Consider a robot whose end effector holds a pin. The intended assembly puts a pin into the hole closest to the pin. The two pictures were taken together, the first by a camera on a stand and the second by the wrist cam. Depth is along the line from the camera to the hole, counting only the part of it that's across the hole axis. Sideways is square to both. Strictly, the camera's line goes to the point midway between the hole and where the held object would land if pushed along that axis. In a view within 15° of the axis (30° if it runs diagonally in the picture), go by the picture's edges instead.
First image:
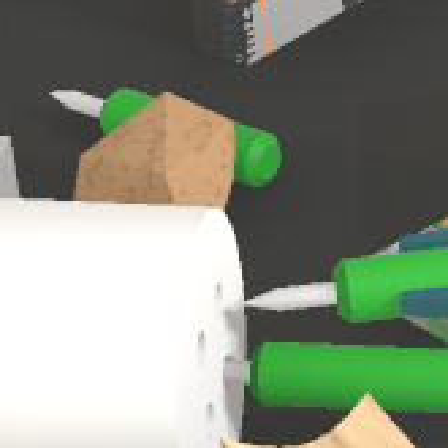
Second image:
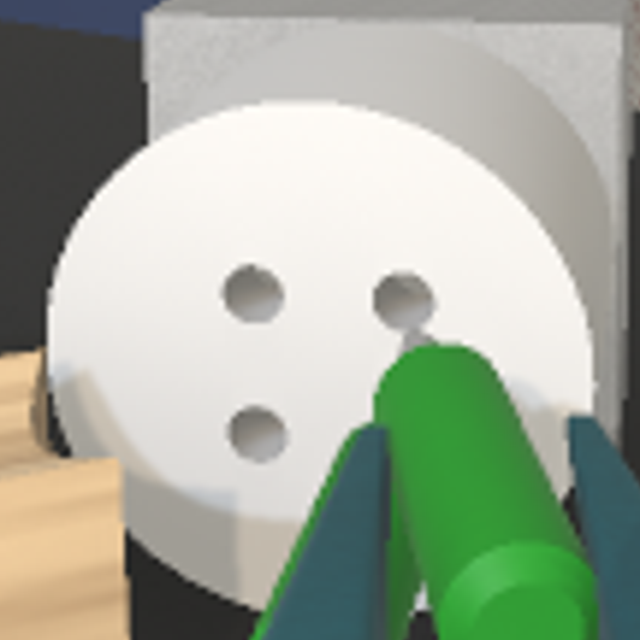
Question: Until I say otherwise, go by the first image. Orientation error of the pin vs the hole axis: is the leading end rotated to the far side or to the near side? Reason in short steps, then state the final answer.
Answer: If it were straight, the pin would be seen about 78° from end-on
It's seen about 93° from end-on
Its tail end leans 93 - 78 = 15° to the far side, so its leading end points to the near side
Final answer: near side
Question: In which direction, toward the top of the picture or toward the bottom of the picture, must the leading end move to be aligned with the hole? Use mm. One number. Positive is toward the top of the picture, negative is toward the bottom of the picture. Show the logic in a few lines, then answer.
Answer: Leading end at x=244, y=303, hole at x=218, y=301
Gap along the axis ≈ 4.3 mm
Pushed straight in, it lands at x=220, y=302
Its miss has a component of 1.2 px toward the bottom of the picture
Scale that way ≈ 5.47 px/mm
Offset = 1.2 / 5.47 = 0.2 mm
Final answer: 0.2
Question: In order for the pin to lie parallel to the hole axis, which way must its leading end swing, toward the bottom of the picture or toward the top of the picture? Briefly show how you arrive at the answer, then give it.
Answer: Leading end at x=244, y=303
30 mm back along its center line: x=408, y=284
If it were straight, that would be at x=409, y=310
The difference has a component of 26.5 px toward the top of the picture
At about 5.41 px/mm, that's 26.5 / 5.41 = 4.9 mm
Its tail end leans asin(4.9 / 30) = 9° that way, so its leading end points toward the bottom of the picture
Final answer: up
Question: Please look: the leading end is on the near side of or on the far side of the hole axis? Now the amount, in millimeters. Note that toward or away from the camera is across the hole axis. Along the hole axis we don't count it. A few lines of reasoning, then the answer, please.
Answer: The first image: leading end at x=244, y=303, hole at x=218, y=301
The second image: leading end at x=410, y=329, hole at x=403, y=302
Let g be the gap along the axis, d the offset away from the first image's camera, and s the offset downward in the first image
s ≈ 0.2 mm
In the first image it looks 4.6 mm out along the axis: 0.98 g + 0.21 d = 4.6
In the second image it looks 1.8 mm across the axis (right is positive): 0.99 d - 0.16 s = 1.8
Solving: g = 4.3 mm, d = 1.9 mm
Final answer: far side, 1.9 mm
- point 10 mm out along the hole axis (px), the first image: x=273, y=303
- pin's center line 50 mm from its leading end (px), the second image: x=506, y=577
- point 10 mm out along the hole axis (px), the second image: x=386, y=338
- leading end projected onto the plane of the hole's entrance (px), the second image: x=417, y=314
